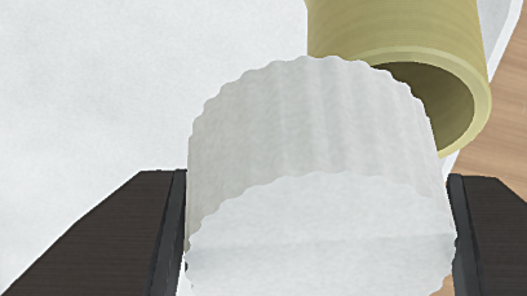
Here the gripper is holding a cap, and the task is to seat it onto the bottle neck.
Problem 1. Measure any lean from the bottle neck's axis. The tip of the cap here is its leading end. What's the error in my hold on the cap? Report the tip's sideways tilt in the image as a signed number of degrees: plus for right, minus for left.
-5°
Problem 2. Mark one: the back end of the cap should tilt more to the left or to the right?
left
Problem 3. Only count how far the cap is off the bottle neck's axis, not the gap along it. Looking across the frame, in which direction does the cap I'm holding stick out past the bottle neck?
To the left.
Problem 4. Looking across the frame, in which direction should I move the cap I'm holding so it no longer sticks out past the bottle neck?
To the right.
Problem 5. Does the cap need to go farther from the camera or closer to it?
Farther from the camera, by 2.3 mm.
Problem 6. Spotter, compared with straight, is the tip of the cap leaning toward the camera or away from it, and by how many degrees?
Away from the camera, 6°
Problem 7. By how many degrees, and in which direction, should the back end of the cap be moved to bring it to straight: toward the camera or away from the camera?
6°, away from the camera
